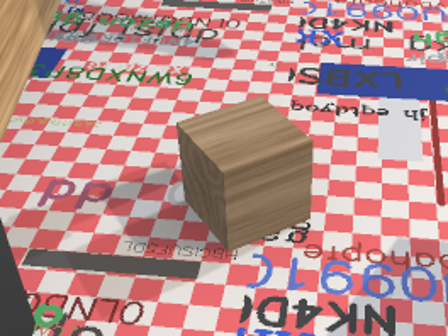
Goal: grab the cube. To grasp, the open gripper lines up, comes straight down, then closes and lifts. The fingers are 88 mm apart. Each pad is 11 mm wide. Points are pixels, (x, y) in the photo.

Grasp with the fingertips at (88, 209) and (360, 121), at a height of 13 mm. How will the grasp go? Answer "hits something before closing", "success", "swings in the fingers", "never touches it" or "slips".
success
